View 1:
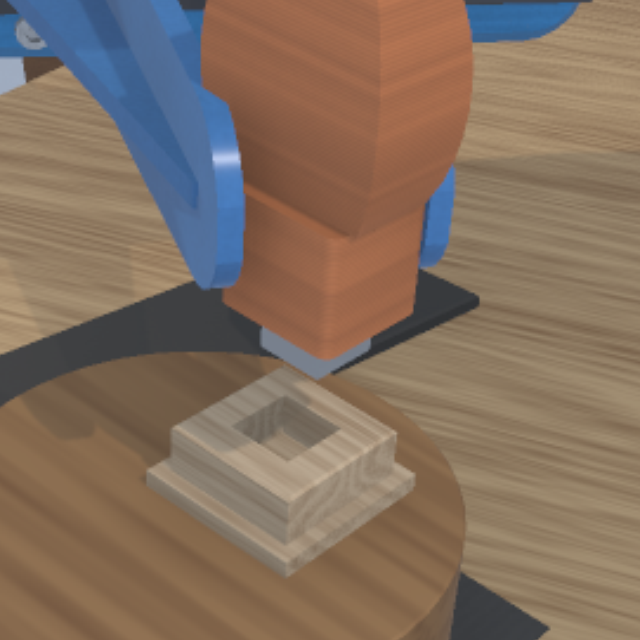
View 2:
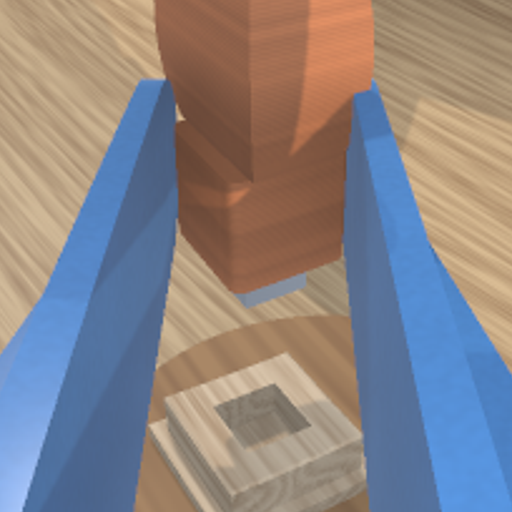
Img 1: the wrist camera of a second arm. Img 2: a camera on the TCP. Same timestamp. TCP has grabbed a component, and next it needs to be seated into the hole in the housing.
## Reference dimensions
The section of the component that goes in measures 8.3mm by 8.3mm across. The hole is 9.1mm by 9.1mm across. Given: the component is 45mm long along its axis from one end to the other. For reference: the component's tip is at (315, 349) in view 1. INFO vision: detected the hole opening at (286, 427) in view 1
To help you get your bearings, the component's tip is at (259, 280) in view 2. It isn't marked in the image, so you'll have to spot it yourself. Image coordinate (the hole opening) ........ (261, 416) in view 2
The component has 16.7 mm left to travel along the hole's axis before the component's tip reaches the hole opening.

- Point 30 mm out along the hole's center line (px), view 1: (300, 208)
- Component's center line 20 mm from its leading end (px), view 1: (327, 189)
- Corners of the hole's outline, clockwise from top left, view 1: (230, 426), (285, 394), (341, 428), (287, 462)
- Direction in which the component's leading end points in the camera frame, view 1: [-0.16, 0.80, 0.58]
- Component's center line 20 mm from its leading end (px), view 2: (257, 138)
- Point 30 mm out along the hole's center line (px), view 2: (258, 227)
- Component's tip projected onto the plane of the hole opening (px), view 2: (260, 375)
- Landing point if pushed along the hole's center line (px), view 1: (306, 467)
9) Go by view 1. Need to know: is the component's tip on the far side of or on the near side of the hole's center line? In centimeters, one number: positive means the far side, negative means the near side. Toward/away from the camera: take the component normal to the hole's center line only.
-0.72
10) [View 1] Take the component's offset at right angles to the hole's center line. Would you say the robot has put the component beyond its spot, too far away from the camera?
No
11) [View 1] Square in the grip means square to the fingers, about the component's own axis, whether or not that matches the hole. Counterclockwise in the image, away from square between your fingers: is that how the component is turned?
Yes
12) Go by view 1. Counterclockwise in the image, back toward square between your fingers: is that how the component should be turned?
No
